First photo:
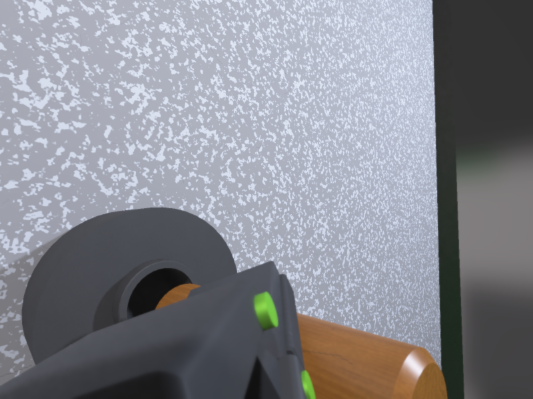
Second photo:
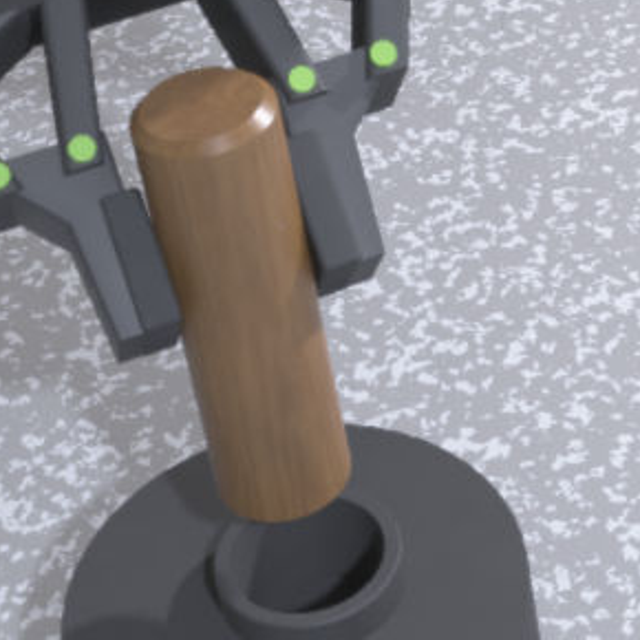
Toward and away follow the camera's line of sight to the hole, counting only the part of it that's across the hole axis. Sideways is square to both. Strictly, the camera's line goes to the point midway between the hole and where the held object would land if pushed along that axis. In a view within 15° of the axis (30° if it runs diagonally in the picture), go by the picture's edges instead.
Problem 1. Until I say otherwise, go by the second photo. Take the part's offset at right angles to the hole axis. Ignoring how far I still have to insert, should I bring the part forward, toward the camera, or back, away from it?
I should bring it forward.
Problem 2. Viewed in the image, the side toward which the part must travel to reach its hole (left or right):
Right
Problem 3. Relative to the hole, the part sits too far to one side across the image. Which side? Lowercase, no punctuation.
left
